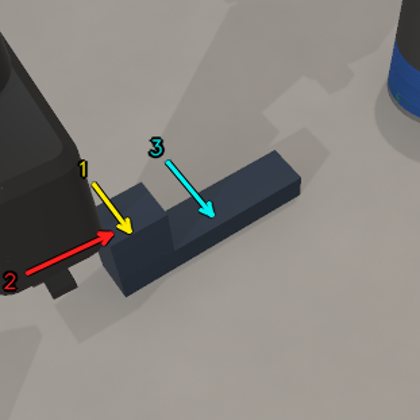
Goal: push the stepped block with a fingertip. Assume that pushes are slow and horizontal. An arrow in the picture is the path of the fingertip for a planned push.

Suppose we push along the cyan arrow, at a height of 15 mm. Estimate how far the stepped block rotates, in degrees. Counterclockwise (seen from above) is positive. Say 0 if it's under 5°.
-23
